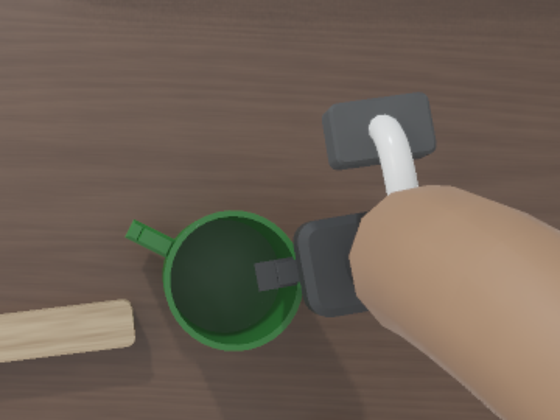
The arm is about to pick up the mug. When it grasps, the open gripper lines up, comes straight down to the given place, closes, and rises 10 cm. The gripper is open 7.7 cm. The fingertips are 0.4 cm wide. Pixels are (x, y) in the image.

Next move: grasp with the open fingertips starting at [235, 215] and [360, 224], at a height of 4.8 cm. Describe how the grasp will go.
A finger hits the mug on the way in.
